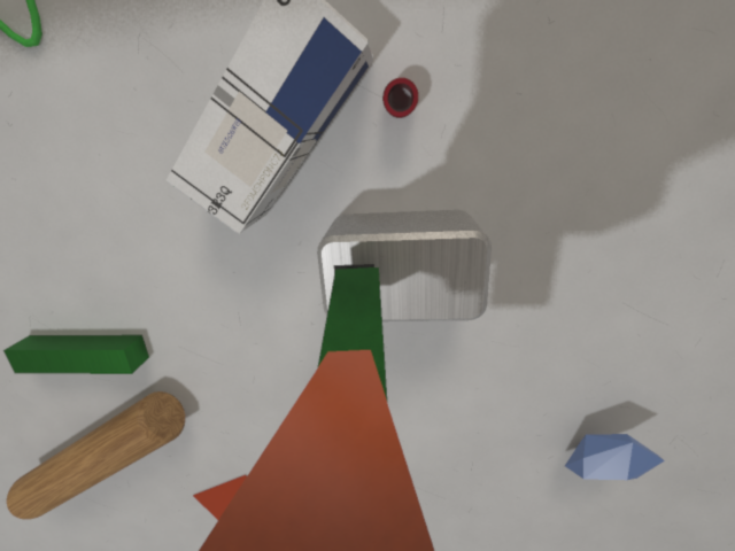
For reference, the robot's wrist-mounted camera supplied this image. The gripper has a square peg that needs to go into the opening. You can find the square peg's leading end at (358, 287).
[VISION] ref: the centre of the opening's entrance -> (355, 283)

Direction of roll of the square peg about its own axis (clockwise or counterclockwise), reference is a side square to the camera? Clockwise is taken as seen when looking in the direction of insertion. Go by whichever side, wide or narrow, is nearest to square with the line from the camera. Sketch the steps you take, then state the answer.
Across its leading end, its midline runs from (337, 288) to (379, 286)
Square to the camera, that would run from (337, 286) to (379, 288)
So it's rolled about 6° counterclockwise
Final answer: counterclockwise

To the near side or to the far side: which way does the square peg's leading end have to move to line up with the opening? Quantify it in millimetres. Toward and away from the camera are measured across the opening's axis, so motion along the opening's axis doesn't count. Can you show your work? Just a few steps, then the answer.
Leading end at (358, 287), opening at (355, 283)
Gap along the axis ≈ 10.5 mm
Pushed straight in, it lands at (361, 275)
Its miss has a component of 9.2 px to the near side
Scale that way ≈ 2.57 px/mm
Offset = 9.2 / 2.57 = 3.6 mm
Final answer: far side, 3.6 mm

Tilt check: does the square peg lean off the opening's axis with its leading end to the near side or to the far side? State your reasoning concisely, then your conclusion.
If it were straight, the square peg would be seen about 25° from end-on
It's seen about 29° from end-on
Its tail end leans 29 - 25 = 4° to the far side, so its leading end points to the near side
Final answer: near side

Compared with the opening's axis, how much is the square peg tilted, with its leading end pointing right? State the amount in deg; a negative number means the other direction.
-5
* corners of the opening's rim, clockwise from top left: (333, 265), (374, 264), (376, 300), (337, 301)
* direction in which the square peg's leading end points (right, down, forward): [0.00, -0.45, 0.89]
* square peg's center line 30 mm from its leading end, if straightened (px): (347, 336)
